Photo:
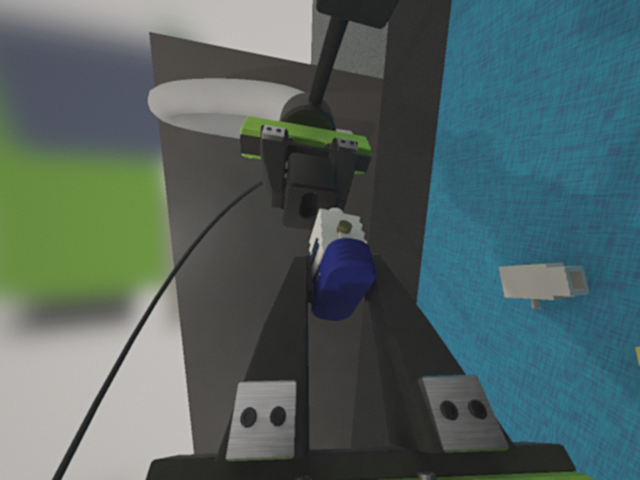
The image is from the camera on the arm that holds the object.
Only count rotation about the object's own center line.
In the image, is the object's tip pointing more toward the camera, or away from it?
away

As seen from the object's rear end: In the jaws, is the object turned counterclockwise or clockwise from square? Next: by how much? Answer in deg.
14° clockwise

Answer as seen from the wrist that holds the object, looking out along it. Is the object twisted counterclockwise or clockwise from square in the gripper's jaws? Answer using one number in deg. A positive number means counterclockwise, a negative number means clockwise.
-14
